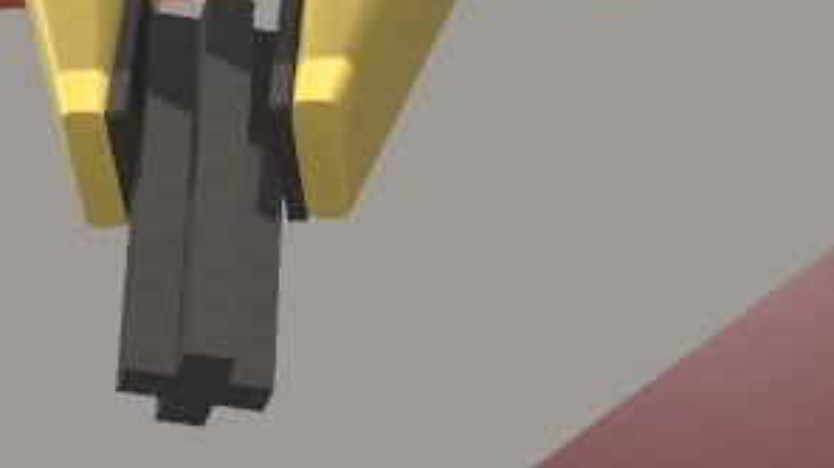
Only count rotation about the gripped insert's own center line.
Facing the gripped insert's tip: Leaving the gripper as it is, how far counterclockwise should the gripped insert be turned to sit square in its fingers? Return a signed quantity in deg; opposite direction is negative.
21

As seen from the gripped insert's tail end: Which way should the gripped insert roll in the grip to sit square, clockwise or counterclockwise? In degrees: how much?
clockwise, 21°

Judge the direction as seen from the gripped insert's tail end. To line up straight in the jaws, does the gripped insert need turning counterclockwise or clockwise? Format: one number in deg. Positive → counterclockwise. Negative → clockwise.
-21
